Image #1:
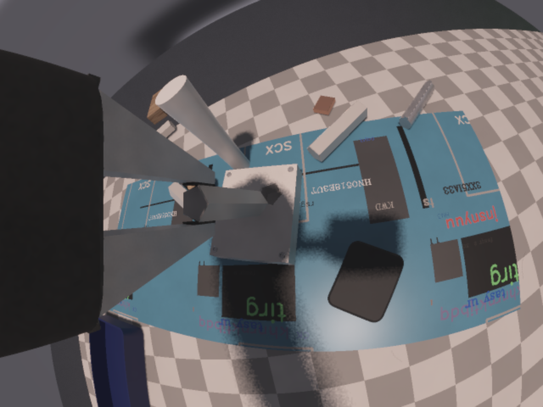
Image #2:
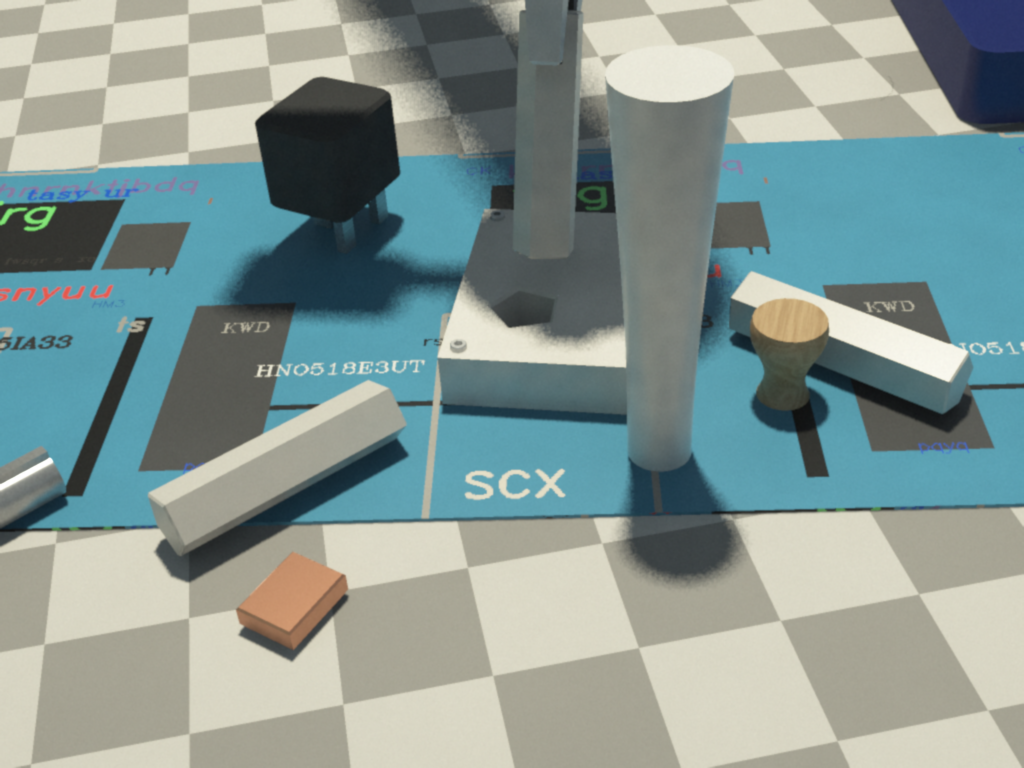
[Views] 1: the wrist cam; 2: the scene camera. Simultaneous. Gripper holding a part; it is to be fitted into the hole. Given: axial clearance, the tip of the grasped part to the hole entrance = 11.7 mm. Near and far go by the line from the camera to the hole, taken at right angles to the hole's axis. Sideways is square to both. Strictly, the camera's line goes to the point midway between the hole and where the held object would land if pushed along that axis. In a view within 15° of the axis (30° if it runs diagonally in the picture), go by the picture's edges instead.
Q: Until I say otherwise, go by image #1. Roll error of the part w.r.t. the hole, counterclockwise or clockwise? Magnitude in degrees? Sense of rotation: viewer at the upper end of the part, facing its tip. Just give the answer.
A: 1 deg clockwise

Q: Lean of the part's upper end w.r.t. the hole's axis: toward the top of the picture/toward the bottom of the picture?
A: down

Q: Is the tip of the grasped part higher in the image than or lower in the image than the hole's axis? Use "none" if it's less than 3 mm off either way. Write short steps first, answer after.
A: Tip at [256, 203], hole at [269, 193]
Gap along the axis ≈ 11.7 mm
Pushed straight in, it lands at [262, 208]
Its miss has a component of 15.7 px toward the bottom of the picture
Scale that way ≈ 1.16 px/mm
Offset = 15.7 / 1.16 = 13.5 mm
Answer: lower
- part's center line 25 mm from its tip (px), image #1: [241, 203]
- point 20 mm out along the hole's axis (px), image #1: [260, 183]
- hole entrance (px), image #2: [524, 307]
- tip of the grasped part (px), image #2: [544, 253]
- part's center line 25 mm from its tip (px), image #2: [547, 174]
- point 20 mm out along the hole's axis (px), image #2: [521, 254]
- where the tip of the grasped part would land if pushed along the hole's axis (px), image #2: [545, 283]
